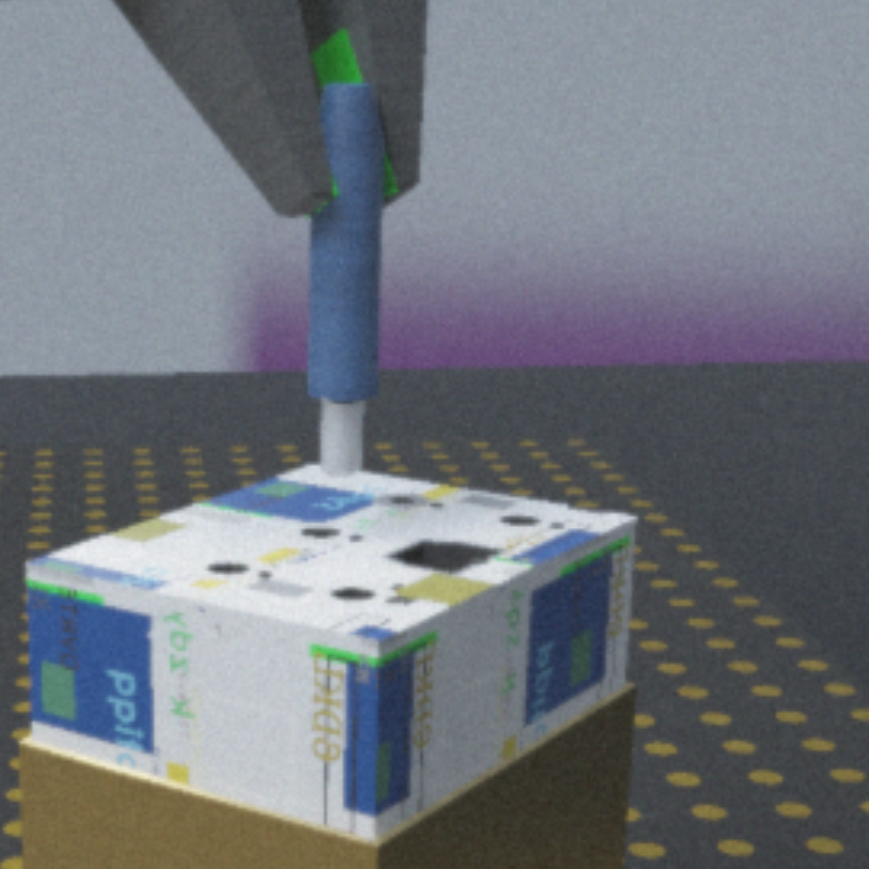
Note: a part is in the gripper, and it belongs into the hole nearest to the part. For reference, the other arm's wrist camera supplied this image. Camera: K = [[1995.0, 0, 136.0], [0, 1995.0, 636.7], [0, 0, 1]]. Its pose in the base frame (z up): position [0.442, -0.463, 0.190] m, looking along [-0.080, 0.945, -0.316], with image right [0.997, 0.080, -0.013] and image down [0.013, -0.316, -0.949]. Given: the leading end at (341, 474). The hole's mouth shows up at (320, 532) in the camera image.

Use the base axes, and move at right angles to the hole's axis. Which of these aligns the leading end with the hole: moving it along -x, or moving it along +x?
-x

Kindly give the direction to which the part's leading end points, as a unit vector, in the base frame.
[0.00, 0.00, -1.00]

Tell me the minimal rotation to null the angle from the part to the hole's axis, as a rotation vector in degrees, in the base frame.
[0, 0, 0]

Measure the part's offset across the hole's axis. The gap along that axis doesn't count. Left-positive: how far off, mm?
-2.7 mm
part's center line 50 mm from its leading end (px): (348, 88)
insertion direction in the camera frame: [0.01, 0.95, 0.32]
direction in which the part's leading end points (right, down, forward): [0.01, 0.95, 0.32]
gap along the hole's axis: 9.0 mm
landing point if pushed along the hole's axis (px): (339, 539)
